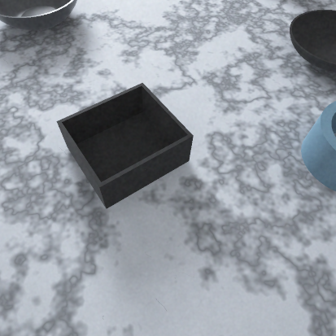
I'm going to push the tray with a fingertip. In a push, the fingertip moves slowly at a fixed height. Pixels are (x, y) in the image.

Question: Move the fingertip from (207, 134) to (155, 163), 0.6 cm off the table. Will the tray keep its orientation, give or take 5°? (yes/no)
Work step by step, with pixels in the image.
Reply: In the image, it goes mostly left.
The center of mass is at (126, 145). Projected to the push's height, it's at (126, 151).
The push's line passes below the center of mass.
Pushing left, below the center of mass, turns it clockwise.
Answer: no
